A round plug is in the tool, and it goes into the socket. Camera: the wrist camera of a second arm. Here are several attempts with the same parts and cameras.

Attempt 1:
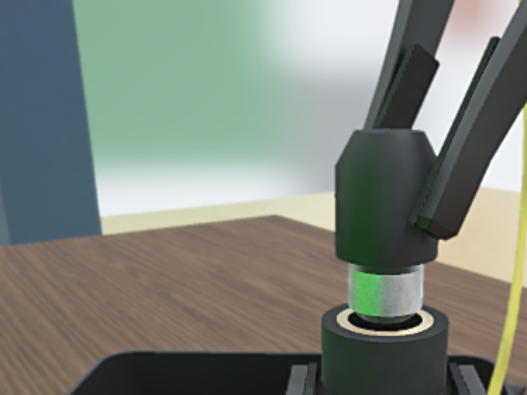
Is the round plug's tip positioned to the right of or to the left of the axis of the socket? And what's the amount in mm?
0.0 mm

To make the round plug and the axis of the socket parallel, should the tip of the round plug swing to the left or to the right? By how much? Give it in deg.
0 deg

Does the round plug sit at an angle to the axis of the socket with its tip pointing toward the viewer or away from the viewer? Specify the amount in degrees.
0 deg
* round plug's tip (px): [385, 315]
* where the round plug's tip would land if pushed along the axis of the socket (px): [384, 318]

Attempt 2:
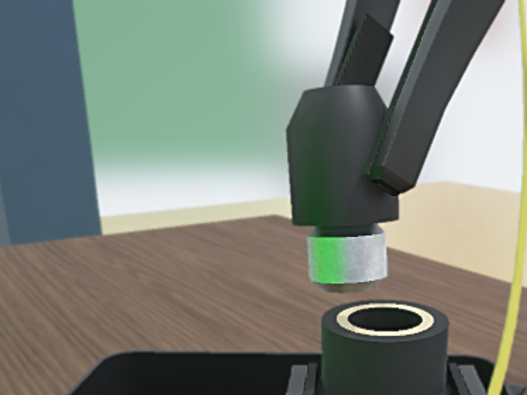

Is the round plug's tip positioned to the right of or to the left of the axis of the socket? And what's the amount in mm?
8.0 mm left

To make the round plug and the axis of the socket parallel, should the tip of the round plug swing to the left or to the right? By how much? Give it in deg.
3 deg left

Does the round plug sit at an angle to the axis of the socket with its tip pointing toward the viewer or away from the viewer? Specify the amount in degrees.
7 deg toward
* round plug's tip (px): [349, 288]
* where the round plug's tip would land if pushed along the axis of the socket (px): [348, 327]

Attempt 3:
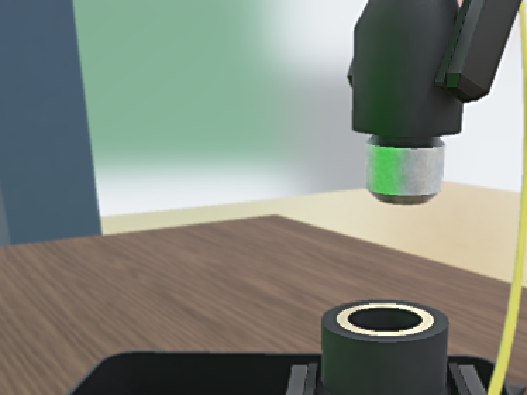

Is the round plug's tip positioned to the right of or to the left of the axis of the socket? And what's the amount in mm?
3.3 mm right

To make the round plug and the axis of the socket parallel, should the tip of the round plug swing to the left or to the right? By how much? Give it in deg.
1 deg right

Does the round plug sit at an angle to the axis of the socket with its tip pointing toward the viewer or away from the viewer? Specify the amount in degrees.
3 deg away
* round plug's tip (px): [402, 199]
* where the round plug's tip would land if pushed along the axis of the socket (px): [399, 318]

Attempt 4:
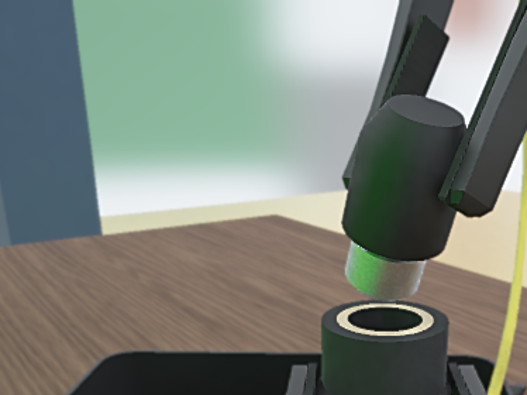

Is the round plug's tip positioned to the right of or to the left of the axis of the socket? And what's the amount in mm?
1.4 mm left

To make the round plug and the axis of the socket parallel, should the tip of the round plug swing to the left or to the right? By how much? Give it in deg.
12 deg right

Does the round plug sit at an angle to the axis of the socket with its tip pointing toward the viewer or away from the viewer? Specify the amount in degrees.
17 deg away
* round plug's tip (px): [379, 286]
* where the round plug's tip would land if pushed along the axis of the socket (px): [378, 320]

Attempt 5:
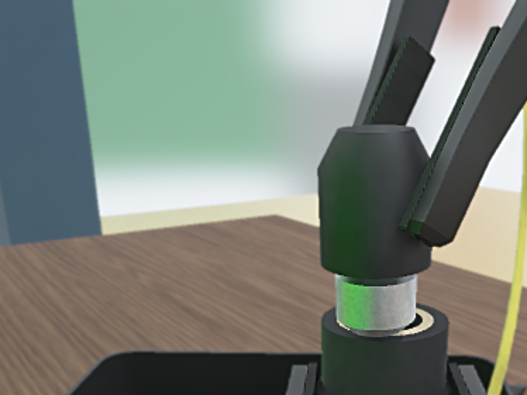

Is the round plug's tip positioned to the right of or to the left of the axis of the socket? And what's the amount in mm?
2.0 mm left

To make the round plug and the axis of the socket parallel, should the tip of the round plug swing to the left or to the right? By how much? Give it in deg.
1 deg left

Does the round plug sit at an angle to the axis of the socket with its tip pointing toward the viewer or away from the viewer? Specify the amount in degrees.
2 deg away
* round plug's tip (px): [375, 326]
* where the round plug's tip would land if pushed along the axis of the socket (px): [375, 336]

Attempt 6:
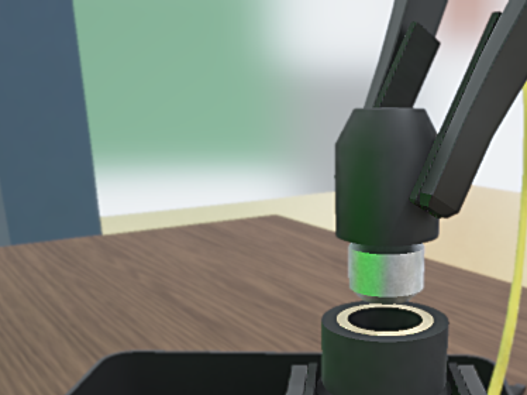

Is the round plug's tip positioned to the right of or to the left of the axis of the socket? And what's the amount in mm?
0.1 mm right

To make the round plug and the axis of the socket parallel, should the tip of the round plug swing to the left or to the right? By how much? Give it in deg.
0 deg

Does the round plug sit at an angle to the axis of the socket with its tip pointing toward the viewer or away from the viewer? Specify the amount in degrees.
0 deg
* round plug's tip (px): [385, 296]
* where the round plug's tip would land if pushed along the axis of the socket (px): [385, 318]

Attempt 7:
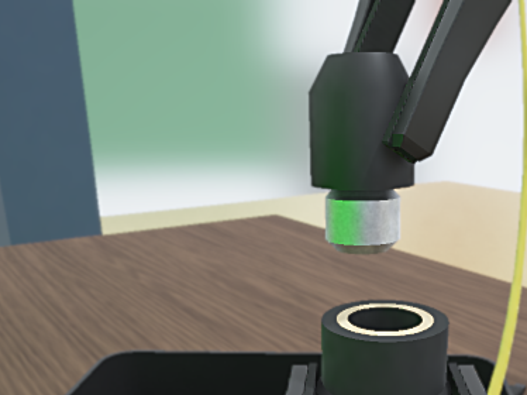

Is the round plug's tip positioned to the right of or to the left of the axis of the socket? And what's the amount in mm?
5.2 mm left

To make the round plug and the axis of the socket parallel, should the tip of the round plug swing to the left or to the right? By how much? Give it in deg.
1 deg left

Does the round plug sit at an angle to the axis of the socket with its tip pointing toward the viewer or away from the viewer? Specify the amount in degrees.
2 deg toward
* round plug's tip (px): [362, 249]
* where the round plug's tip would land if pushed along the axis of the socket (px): [362, 314]

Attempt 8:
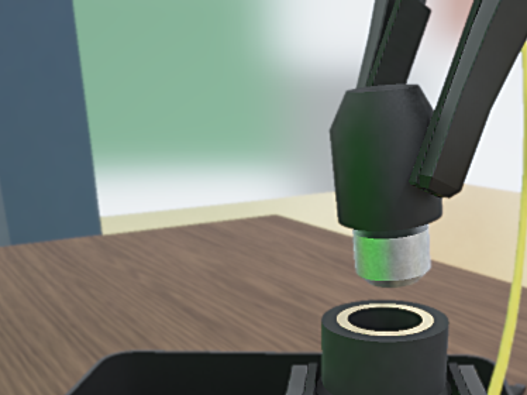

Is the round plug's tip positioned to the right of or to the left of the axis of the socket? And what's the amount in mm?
1.7 mm right

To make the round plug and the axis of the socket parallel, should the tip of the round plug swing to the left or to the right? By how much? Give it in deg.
5 deg left

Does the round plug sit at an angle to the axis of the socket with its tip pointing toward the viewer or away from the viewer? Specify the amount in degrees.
4 deg away
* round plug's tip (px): [393, 278]
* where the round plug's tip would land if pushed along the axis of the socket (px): [392, 318]
